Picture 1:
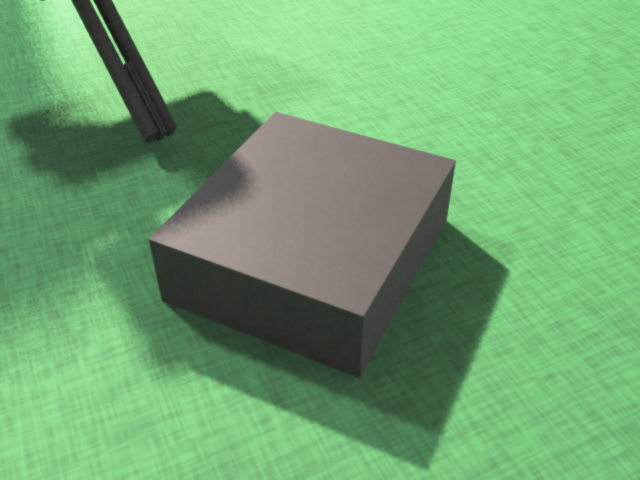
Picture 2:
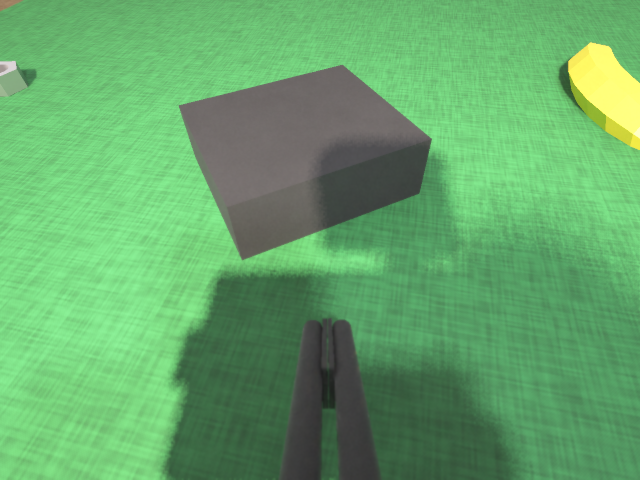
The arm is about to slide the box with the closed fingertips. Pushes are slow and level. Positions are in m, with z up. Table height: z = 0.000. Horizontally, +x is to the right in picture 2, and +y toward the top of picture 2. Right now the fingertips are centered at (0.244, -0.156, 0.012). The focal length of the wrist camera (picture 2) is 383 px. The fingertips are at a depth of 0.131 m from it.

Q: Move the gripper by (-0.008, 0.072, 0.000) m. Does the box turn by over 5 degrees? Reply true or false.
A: false

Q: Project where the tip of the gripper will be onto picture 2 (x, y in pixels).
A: (307, 192)

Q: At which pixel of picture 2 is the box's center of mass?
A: (298, 149)

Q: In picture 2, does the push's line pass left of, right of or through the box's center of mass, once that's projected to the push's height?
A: Through it

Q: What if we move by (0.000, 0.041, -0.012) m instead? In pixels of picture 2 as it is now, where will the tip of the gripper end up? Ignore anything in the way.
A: (326, 259)

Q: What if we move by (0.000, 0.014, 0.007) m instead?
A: (326, 287)
